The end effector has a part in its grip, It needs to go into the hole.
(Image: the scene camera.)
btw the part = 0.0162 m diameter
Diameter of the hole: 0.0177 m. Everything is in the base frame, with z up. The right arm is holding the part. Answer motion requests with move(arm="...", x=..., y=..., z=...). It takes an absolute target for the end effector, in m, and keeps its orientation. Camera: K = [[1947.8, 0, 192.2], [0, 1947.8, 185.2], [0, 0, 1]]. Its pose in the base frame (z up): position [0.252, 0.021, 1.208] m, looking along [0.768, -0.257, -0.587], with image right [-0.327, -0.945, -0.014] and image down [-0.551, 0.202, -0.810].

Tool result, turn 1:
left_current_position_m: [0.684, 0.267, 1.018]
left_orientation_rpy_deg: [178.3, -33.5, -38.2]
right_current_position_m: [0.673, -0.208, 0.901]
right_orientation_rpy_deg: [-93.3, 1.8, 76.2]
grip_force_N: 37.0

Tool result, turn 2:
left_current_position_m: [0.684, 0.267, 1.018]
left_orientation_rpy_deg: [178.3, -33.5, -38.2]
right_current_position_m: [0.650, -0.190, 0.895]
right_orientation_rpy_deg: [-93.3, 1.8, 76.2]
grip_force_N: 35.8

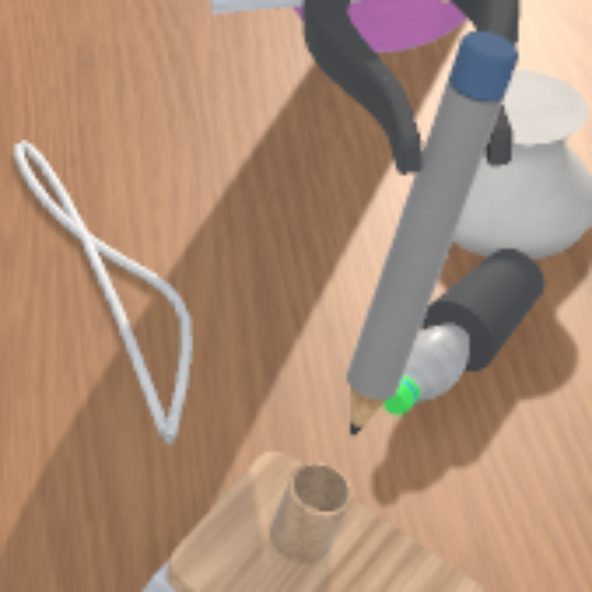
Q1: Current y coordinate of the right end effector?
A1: -0.190

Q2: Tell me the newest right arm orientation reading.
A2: [-93.3, 1.8, 76.2]

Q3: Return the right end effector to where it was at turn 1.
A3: move(arm="right", x=0.673, y=-0.208, z=0.901)
